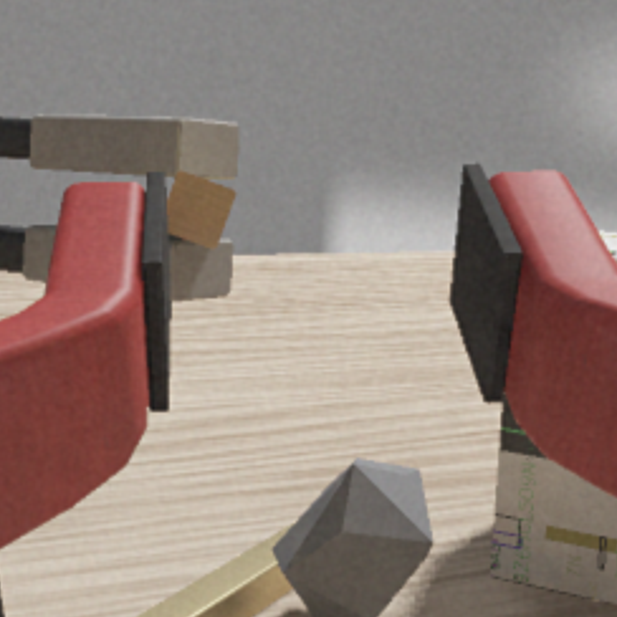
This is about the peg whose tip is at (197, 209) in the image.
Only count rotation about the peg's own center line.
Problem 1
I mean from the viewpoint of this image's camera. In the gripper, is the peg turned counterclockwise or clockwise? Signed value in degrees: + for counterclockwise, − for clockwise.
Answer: -17
